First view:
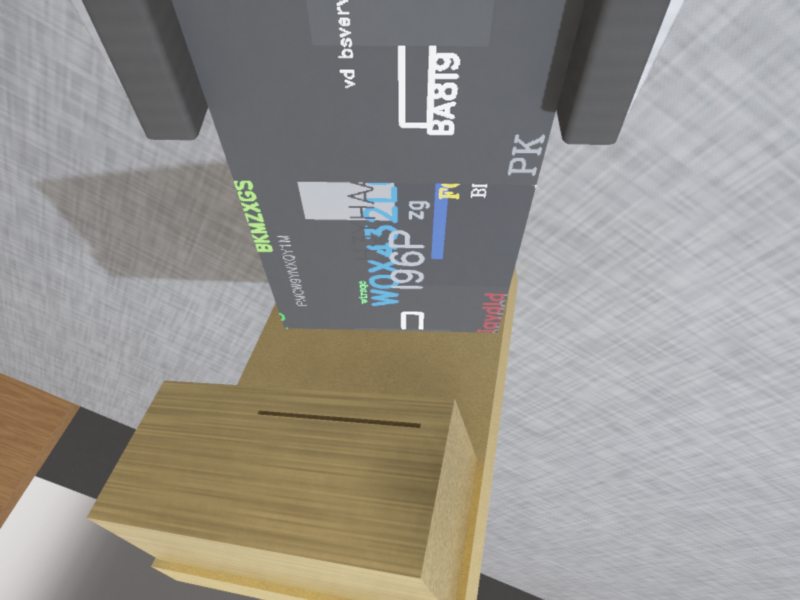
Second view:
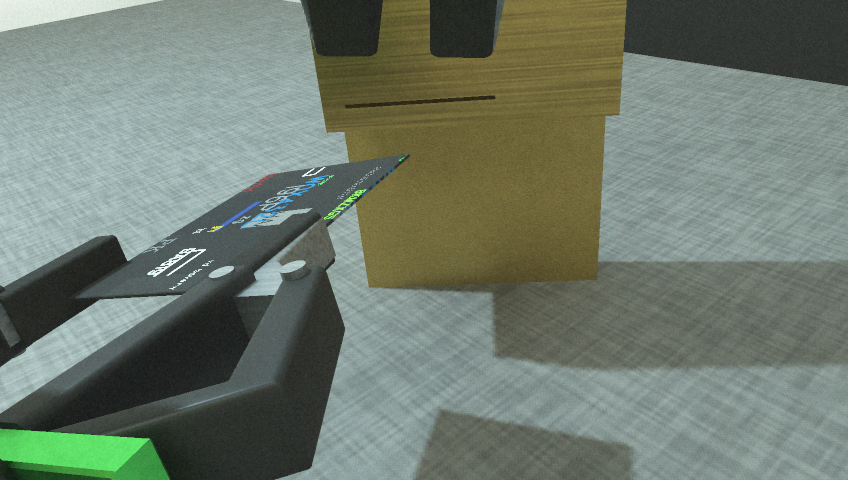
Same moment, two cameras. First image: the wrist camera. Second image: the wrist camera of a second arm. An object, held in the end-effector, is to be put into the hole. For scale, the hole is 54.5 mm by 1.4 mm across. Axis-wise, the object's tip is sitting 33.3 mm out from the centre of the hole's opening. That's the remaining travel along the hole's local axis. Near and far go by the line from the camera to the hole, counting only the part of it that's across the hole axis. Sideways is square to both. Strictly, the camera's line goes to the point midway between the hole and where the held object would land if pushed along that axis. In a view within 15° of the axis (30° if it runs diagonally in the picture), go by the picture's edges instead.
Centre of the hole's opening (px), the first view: [334, 418]
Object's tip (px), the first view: [390, 329]
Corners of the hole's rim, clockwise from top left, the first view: [261, 410], [418, 423], [417, 427], [259, 414]
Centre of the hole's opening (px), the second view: [419, 102]
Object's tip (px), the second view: [335, 165]
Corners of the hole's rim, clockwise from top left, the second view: [347, 104], [492, 95], [492, 99], [347, 108]
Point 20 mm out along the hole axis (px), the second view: [414, 121]
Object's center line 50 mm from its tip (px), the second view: [248, 227]
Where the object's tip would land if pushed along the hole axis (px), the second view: [352, 129]
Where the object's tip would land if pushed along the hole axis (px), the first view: [421, 398]
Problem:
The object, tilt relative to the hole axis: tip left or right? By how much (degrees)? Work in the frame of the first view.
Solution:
Left, 9 deg
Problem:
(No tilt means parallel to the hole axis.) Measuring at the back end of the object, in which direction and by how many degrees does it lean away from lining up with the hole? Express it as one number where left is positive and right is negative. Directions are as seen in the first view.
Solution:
-9°
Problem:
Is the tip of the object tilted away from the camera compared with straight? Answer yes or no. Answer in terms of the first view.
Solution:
yes
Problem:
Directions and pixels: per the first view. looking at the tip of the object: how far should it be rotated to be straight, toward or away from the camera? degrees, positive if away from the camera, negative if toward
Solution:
-14°
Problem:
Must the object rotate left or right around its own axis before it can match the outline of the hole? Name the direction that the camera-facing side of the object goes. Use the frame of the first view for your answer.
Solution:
Left
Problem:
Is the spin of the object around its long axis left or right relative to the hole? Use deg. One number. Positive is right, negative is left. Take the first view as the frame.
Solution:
11
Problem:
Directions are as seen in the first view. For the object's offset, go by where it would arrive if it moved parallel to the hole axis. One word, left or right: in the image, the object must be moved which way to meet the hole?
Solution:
left
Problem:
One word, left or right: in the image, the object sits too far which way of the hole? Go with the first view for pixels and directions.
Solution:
right
